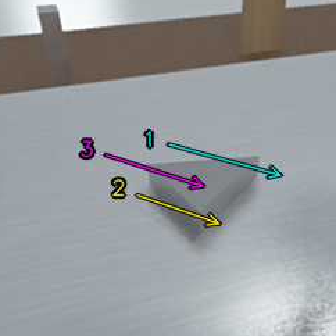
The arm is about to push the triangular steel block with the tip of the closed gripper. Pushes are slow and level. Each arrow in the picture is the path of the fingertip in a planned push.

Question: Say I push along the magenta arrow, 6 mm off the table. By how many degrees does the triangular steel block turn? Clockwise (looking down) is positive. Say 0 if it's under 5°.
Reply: -28
